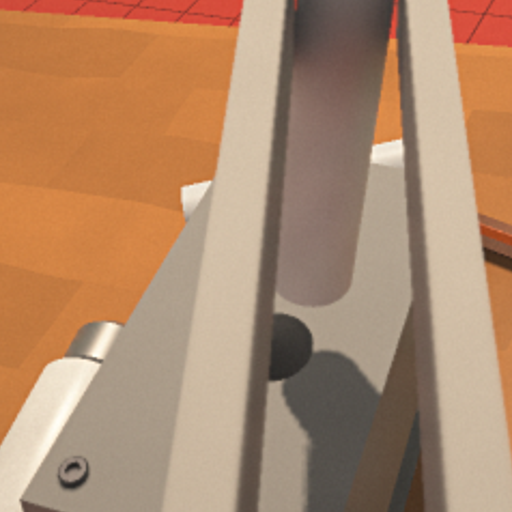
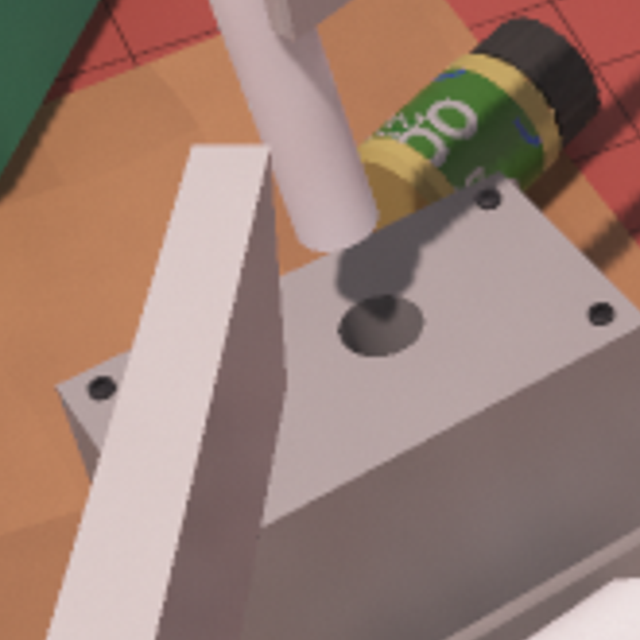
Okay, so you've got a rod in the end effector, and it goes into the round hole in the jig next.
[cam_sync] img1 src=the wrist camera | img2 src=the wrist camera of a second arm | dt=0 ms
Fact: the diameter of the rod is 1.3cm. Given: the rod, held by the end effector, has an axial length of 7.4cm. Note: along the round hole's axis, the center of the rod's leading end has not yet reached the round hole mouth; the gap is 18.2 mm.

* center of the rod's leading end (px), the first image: (311, 274)
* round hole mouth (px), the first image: (272, 346)
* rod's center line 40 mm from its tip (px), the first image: (337, 65)
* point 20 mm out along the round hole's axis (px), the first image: (268, 262)
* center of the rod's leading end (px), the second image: (337, 223)
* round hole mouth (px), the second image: (381, 325)
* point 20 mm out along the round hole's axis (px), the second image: (362, 235)
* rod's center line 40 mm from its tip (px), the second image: (264, 16)
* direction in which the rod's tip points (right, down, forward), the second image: [0.15, 0.72, 0.67]
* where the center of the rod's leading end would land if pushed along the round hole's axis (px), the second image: (354, 305)
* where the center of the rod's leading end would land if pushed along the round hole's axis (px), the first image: (312, 350)

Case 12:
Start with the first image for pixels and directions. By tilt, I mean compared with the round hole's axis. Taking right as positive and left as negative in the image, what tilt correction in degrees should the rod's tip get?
6°

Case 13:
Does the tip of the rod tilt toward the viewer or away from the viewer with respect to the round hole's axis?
toward

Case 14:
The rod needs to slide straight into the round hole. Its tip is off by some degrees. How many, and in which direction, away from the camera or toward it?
2 degrees, toward the camera.

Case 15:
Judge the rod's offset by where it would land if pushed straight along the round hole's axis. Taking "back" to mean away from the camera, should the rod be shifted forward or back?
back

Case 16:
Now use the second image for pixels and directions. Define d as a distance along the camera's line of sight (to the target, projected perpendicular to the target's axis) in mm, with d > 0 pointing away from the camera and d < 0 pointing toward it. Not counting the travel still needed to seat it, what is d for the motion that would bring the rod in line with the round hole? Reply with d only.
-5.8
